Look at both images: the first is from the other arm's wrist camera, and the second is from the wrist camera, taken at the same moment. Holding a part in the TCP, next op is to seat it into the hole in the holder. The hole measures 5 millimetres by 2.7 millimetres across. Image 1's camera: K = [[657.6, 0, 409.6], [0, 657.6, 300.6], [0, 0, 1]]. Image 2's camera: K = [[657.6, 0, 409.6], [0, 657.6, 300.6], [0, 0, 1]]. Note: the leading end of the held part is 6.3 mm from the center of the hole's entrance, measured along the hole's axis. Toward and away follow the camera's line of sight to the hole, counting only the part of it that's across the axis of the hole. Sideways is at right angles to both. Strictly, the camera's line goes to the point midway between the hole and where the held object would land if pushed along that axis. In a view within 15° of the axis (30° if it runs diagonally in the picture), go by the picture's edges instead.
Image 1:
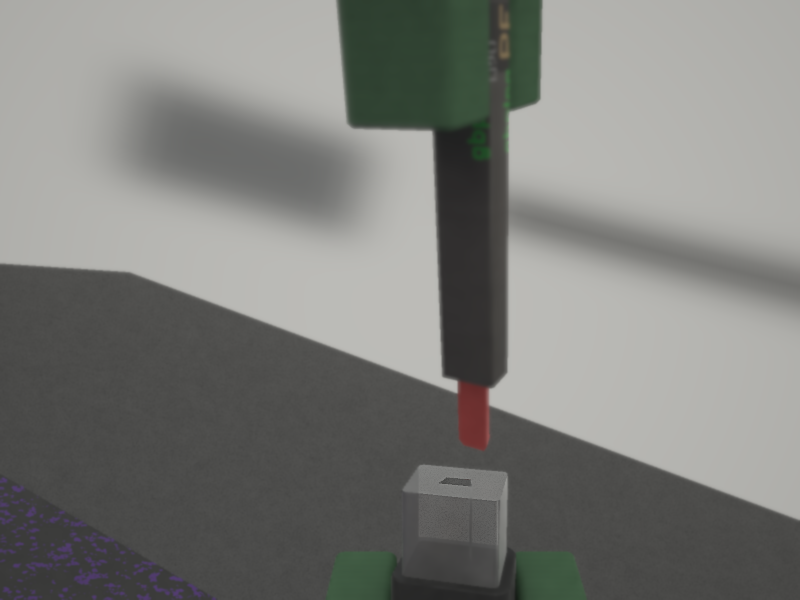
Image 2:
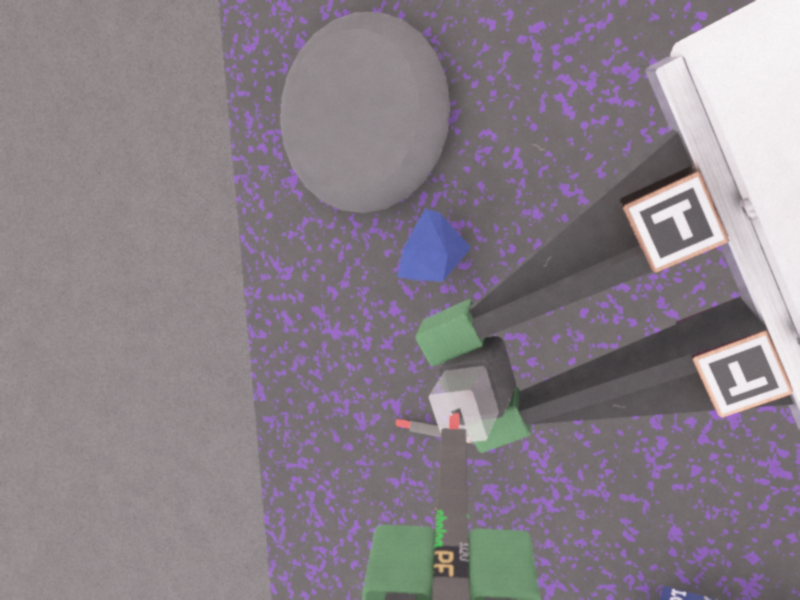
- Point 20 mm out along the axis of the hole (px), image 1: x=458, y=346
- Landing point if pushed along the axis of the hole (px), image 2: x=461, y=405
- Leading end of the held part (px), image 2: x=453, y=419
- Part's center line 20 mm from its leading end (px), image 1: x=473, y=315
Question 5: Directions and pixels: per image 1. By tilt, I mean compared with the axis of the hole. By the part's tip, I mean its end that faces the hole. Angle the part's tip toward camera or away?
toward
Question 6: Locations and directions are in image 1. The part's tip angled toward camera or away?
away
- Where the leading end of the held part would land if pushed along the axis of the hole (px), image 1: x=475, y=488
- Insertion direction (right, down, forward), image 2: [0.34, -0.37, 0.86]
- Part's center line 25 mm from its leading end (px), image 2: x=452, y=479
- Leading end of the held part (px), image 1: x=476, y=445
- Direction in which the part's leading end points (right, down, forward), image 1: [0.05, 0.92, 0.38]
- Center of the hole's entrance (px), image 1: x=456, y=481
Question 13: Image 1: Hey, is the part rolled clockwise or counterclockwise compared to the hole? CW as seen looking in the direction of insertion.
Clockwise
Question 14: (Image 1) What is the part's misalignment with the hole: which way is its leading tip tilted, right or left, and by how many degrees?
Right, 2 degrees
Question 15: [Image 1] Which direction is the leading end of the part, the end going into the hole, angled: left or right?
right
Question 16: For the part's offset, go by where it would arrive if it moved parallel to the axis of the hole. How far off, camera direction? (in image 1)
2.3 mm too close to the camera.
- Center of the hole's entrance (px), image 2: x=457, y=417
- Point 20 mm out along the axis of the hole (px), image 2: x=431, y=466
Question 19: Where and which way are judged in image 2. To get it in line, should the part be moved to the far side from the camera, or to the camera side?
To the far side from the camera, 3.5 mm.
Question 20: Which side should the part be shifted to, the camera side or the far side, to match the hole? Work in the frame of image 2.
The far side, 3.5 mm.
